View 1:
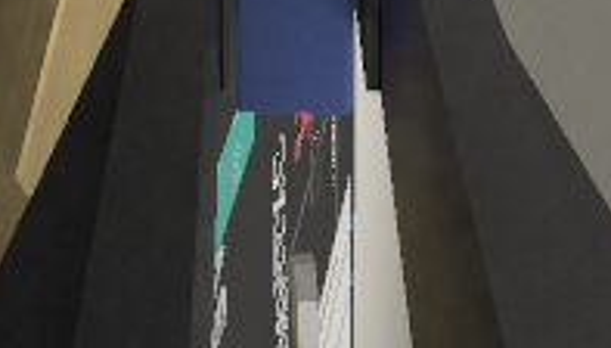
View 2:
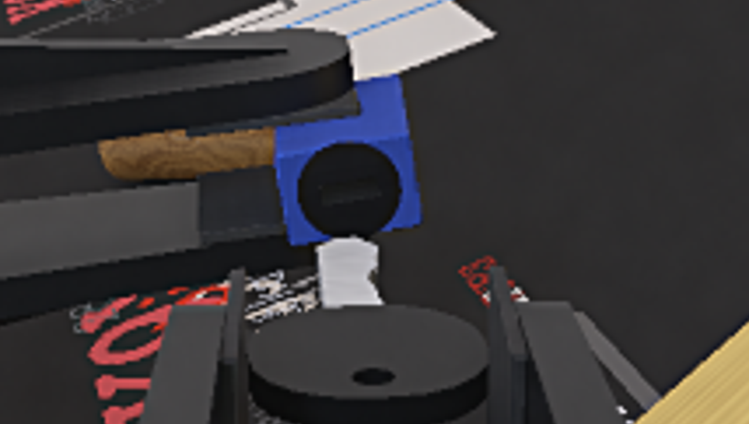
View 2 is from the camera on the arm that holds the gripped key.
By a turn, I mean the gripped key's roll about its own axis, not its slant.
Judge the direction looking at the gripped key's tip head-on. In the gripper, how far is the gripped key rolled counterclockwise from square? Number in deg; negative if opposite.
0
